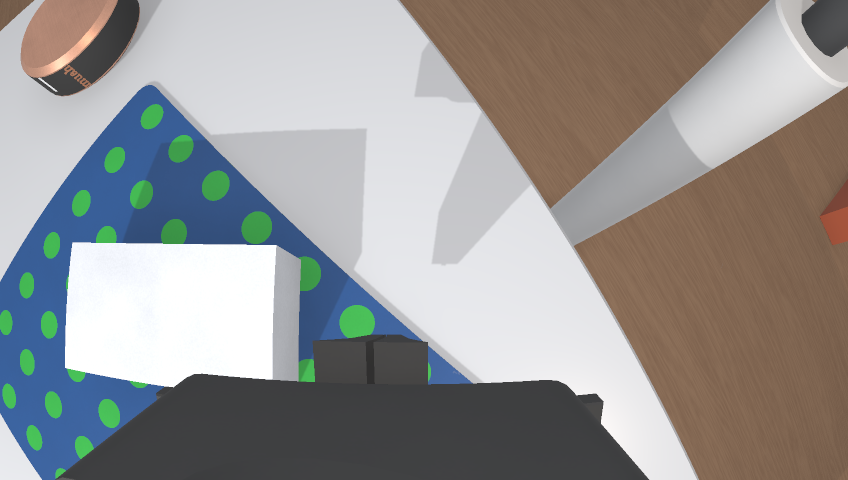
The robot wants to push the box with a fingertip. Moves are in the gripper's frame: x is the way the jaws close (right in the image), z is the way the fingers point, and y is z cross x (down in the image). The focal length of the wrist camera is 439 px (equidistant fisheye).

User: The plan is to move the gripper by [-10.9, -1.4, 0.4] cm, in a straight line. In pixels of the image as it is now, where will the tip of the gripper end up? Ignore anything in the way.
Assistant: [132, 305]

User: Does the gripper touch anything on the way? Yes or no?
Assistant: Yes
